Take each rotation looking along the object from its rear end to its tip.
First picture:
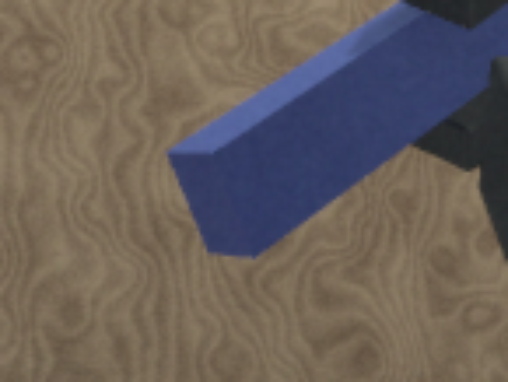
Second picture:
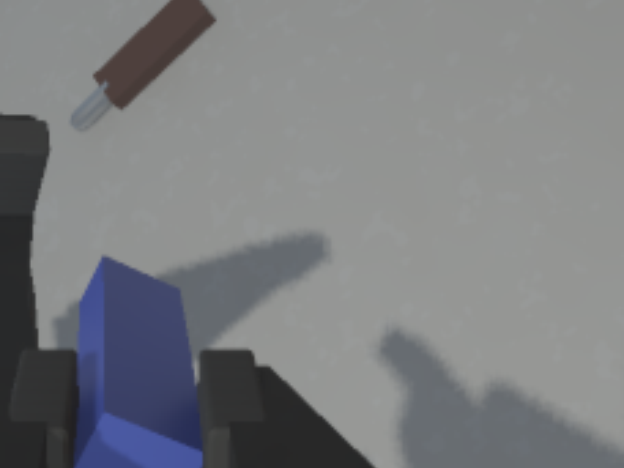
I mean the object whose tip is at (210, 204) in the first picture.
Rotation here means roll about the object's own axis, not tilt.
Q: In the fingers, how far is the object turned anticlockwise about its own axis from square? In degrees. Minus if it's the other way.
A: -26
